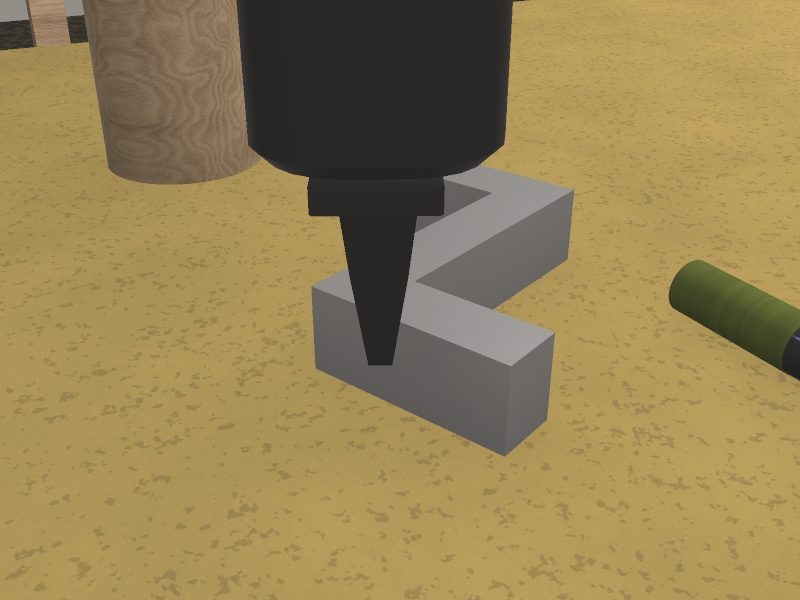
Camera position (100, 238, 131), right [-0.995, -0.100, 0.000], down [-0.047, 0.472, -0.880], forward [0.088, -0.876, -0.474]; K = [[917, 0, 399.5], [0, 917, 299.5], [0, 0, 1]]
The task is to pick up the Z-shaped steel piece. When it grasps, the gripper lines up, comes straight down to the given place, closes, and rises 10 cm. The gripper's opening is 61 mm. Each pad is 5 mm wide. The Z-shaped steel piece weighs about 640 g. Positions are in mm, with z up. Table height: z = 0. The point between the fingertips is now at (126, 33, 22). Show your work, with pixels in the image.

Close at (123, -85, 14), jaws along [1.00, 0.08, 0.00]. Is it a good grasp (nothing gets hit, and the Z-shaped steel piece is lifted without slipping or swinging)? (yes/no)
Open fingertips: (344, 162) and (508, 163)
Their height above the table: 14 mm
Way in: clear.
Between the pads: nothing. They close 13 mm to the side of it.
Answer: no
